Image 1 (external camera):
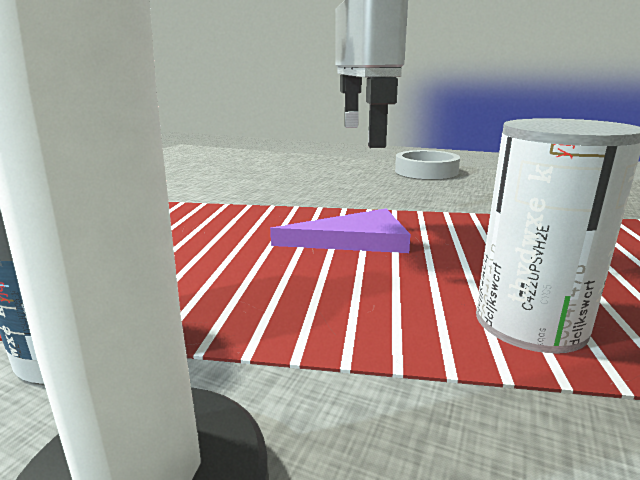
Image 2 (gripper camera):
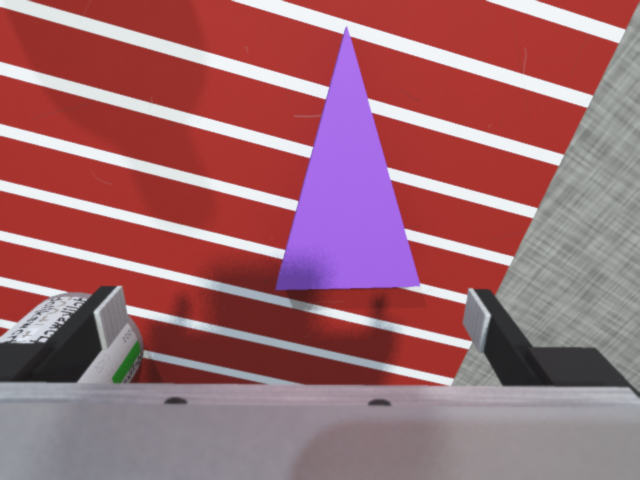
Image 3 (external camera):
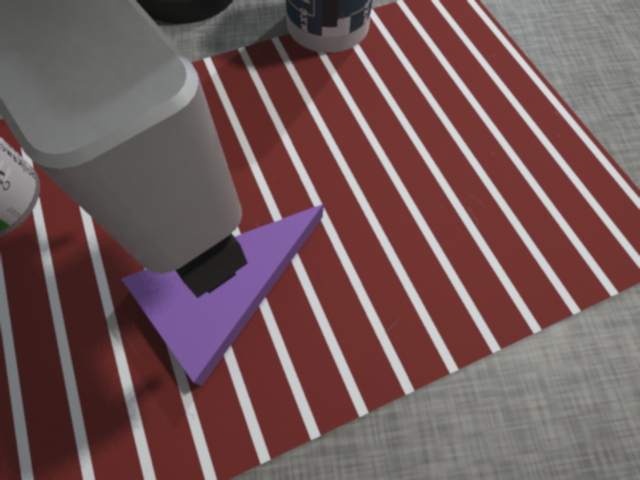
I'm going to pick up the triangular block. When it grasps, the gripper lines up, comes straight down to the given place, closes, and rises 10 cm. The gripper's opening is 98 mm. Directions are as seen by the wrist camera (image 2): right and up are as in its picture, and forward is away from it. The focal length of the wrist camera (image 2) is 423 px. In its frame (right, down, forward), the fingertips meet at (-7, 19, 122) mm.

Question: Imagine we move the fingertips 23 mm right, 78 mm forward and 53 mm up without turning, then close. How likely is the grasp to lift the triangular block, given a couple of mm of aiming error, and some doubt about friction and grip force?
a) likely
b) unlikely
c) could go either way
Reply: a

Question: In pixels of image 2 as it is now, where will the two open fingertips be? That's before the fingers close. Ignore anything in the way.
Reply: (249, 167) and (457, 168)
